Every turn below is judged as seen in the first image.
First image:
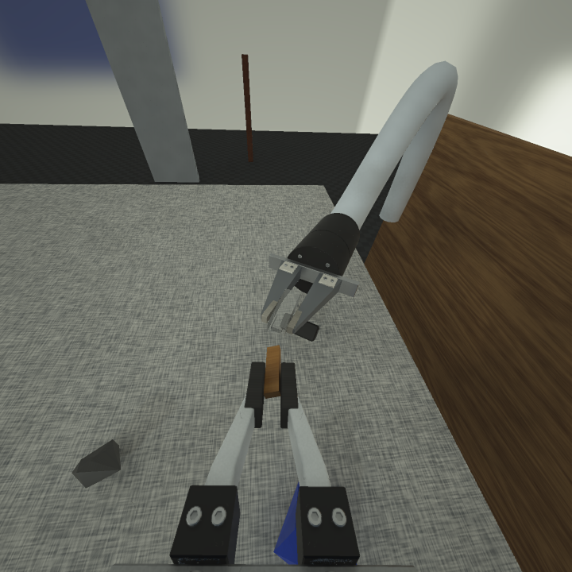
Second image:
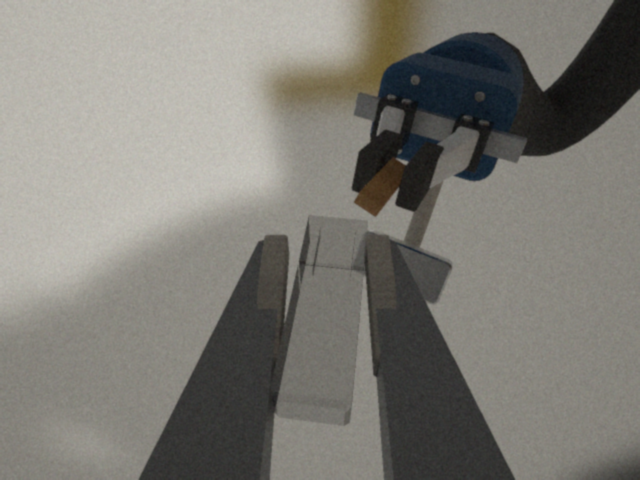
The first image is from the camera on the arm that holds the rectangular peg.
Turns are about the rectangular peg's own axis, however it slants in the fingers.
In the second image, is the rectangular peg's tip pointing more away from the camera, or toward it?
toward

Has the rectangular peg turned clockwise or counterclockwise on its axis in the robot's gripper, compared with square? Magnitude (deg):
16° counterclockwise

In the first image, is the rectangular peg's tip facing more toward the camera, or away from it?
away

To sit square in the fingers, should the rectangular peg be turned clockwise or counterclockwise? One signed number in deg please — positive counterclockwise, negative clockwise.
-16
